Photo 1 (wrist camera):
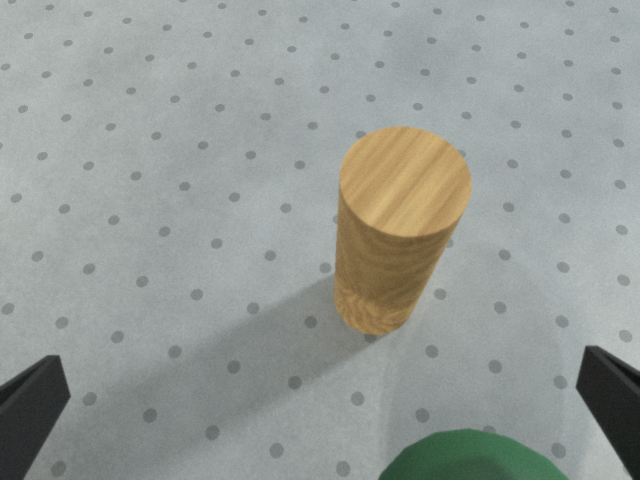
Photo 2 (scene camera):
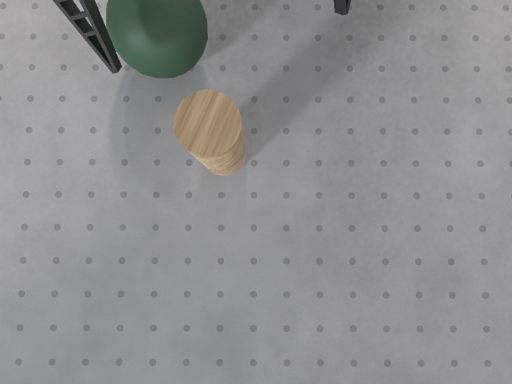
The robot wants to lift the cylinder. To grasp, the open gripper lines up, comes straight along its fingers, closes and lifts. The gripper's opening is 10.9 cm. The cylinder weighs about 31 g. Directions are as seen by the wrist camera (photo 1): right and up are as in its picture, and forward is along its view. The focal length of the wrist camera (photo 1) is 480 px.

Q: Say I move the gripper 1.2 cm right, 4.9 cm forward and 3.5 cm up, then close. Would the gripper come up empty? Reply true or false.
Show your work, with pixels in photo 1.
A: Open fingertips: [185, 219] and [533, 212]
Their height above the table: 3.5 cm
Way in: clear.
The fingers overlap it by 4.1 cm from their tips.
Width at the pads: 2.9 cm
Once gripped, the pads press on it head-on.
Weight: about 31 g
Center of mass: [385, 250]
The pads can hold that.
Answer: false

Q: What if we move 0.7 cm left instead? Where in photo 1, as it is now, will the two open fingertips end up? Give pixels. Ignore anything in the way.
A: [31, 376] and [546, 367]
